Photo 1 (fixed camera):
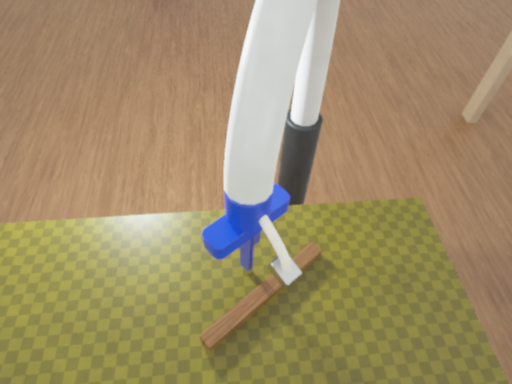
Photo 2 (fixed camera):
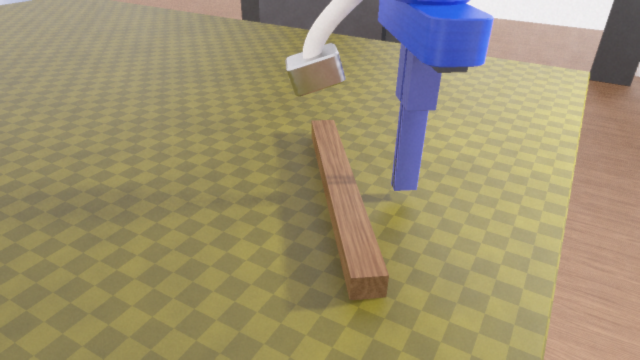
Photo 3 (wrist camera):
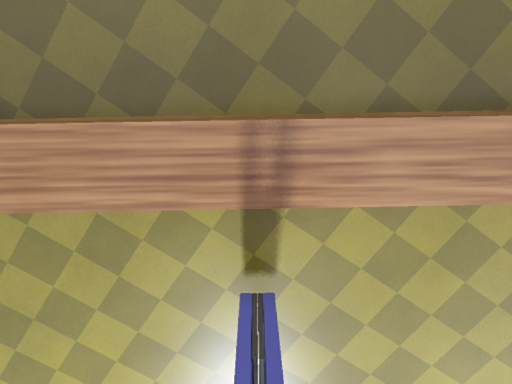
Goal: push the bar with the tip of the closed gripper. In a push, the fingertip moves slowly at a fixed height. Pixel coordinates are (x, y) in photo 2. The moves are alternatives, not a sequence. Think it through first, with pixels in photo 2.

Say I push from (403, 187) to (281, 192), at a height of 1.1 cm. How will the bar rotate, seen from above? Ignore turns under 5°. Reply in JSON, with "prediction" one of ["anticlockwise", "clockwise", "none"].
Center of mass: (339, 186)
Looking along the push, its line passes 0.7 cm left of the center of mass.
Pushing on the left turns it clockwise.
Answer: {"prediction": "clockwise"}

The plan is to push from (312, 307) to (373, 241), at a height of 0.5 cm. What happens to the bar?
Center of mass: (339, 186)
Looking along the push, its line passes 5.9 cm right of the center of mass.
Pushing on the right turns it counterclockwise.
Answer: It slides, and turns counterclockwise by about 15° (seen from above).

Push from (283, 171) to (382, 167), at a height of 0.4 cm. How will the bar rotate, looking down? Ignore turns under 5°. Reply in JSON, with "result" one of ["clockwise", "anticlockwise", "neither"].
Center of mass: (339, 186)
Looking along the push, its line passes 4.1 cm left of the center of mass.
Pushing on the left turns it clockwise.
Answer: {"result": "clockwise"}
